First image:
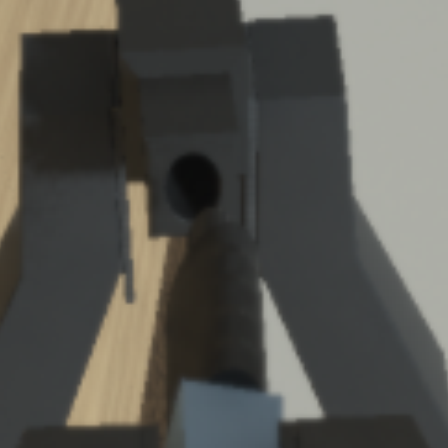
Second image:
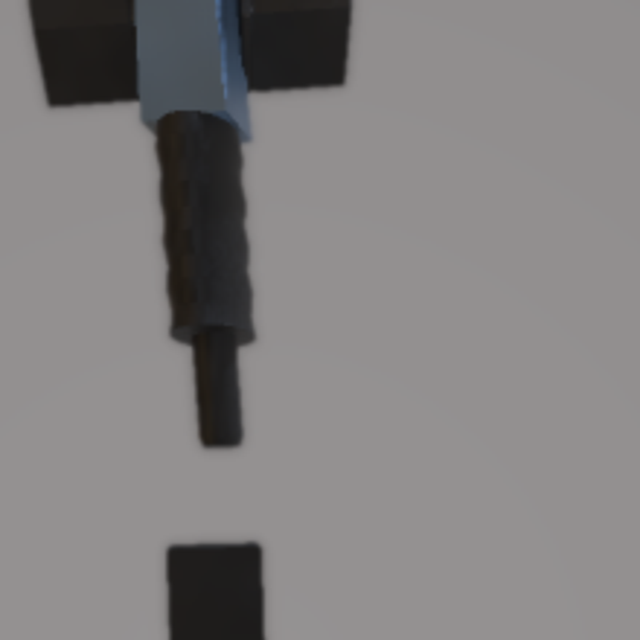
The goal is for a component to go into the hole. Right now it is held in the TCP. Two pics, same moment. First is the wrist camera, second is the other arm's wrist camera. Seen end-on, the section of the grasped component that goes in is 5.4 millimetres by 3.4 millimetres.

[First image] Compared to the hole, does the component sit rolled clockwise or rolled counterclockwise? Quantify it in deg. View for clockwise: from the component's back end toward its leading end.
13.8 degrees clockwise
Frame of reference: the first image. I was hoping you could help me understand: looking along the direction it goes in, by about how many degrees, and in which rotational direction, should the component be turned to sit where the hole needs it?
13.8° counterclockwise
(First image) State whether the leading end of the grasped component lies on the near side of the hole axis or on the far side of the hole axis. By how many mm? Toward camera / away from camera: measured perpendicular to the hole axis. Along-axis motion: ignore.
1 mm to the near side
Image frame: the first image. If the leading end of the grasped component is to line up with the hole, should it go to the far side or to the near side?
far side
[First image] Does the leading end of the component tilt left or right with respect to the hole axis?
right
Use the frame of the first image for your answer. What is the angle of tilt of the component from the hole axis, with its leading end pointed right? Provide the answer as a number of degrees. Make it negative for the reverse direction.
+2.6
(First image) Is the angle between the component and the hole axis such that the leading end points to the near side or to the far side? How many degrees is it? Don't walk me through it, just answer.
0.5 degrees to the near side
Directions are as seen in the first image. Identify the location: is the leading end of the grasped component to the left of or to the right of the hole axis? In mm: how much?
1 mm right
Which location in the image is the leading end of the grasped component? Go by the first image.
[210, 232]
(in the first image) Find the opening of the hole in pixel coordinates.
[193, 188]
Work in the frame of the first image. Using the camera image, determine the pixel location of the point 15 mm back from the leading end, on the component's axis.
[214, 358]
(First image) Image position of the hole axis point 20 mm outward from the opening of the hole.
[209, 345]
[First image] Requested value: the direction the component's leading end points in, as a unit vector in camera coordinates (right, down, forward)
[0.00, -0.62, 0.79]
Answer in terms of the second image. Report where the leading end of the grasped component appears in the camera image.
[222, 447]
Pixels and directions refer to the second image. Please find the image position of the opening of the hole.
[214, 544]
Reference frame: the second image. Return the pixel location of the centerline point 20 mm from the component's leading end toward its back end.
[202, 183]
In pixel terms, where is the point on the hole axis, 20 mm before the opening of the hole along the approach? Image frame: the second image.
[206, 281]
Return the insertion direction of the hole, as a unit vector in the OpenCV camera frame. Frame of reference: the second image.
[0.03, 1.00, 0.06]
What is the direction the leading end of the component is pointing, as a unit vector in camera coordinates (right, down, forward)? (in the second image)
[0.08, 0.99, 0.08]
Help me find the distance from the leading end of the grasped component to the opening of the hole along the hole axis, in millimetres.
8
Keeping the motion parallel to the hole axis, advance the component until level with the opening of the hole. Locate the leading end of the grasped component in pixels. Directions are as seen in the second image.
[225, 544]
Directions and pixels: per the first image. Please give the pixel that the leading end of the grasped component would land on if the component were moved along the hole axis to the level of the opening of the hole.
[204, 177]
